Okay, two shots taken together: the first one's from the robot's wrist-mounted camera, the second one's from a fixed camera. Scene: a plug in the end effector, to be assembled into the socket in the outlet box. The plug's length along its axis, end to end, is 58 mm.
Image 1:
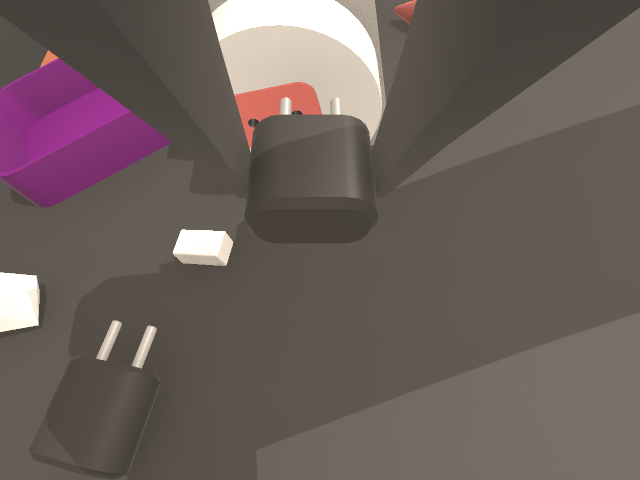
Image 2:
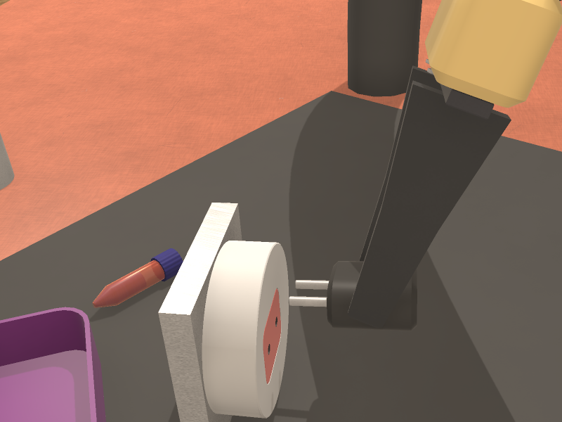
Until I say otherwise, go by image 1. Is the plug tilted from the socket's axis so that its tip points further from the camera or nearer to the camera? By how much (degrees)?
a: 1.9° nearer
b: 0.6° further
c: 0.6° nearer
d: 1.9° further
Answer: d
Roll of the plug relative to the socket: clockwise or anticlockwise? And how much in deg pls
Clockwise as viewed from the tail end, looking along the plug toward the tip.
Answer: Clockwise, 13.8°
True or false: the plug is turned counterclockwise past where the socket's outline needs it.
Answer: False
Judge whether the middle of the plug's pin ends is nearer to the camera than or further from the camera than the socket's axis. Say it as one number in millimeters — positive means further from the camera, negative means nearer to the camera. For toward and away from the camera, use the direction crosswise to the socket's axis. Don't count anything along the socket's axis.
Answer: -16.3
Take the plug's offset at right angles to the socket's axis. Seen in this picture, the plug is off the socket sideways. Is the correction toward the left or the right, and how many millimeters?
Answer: Toward the left, 14.0 mm
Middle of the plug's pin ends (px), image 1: (310,101)
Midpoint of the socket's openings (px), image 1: (275,119)
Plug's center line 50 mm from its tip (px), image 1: (311,206)
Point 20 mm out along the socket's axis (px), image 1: (272,155)
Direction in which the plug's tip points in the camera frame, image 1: [0.00, -0.85, 0.53]
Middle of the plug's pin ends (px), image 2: (292,292)
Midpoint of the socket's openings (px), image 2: (272,335)
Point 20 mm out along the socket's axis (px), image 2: (315,338)
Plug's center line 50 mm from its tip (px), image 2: (398,295)
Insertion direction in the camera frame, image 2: [-0.98, -0.04, 0.19]
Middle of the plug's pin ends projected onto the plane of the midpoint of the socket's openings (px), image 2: (278,291)
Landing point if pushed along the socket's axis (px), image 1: (310,89)
